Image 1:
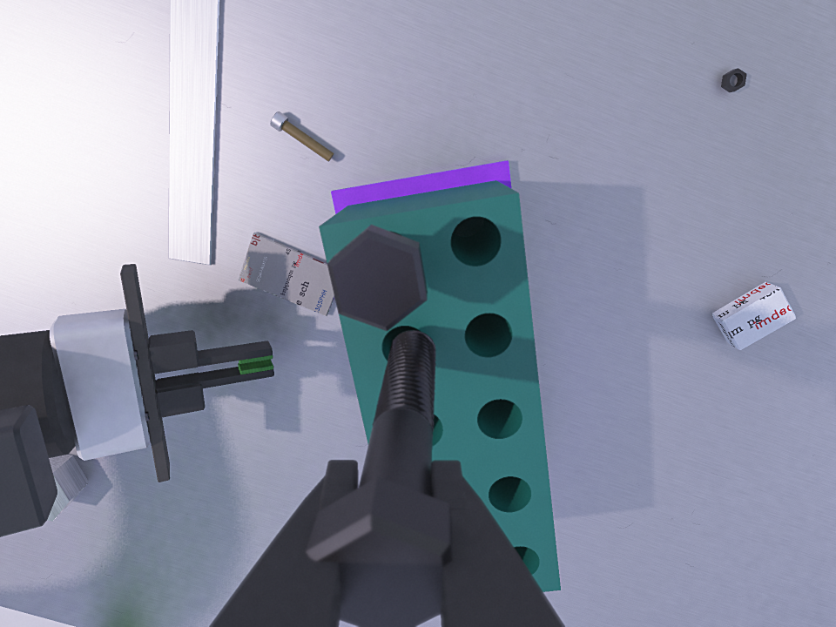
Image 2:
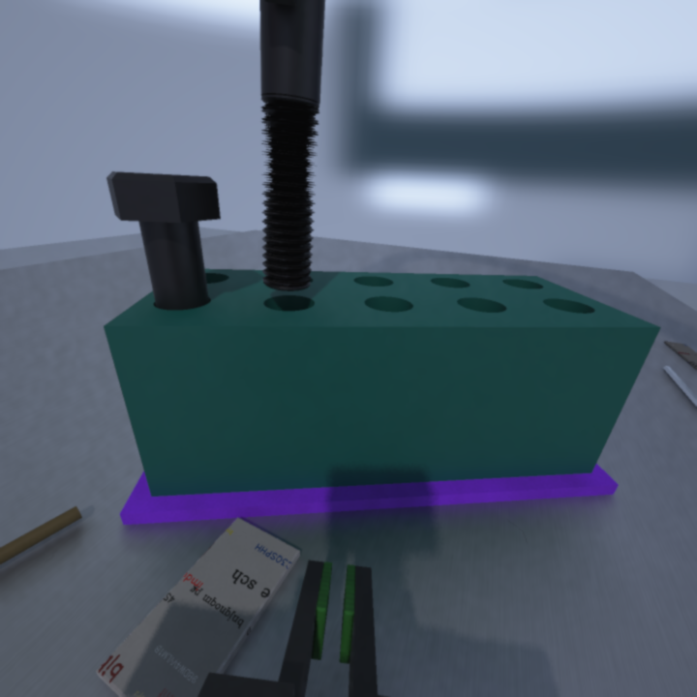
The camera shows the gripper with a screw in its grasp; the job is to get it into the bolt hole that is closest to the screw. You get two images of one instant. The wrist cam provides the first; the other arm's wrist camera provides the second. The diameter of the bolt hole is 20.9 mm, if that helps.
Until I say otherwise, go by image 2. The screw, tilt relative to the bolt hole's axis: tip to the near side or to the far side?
Far side
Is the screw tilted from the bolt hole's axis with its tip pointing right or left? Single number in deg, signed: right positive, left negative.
-2.8
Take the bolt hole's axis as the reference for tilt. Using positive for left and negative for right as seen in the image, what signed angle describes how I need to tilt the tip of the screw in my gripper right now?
-2.8°
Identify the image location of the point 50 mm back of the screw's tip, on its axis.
(289,145)
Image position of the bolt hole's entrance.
(289,302)
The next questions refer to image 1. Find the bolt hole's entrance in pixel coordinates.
(405,347)
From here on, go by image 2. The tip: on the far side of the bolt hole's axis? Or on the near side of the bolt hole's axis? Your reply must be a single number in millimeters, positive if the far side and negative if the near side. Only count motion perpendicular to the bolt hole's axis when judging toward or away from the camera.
4
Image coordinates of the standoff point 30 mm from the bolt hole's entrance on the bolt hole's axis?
(287,226)
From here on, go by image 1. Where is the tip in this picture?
(413,350)
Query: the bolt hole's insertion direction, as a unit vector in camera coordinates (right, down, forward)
[0.03, -0.31, 0.95]
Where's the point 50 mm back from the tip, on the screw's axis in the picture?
(404,413)
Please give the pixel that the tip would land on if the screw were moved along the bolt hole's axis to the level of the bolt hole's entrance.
(413,344)
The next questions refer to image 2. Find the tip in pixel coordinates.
(287,284)
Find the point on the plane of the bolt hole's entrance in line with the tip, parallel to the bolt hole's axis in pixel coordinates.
(287,299)
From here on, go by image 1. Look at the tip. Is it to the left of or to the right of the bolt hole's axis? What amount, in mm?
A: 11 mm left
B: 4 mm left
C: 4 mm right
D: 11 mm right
C
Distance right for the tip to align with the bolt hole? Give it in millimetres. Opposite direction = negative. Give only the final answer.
-4
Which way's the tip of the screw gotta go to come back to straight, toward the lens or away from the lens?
Away
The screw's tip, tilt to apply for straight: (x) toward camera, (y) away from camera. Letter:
y
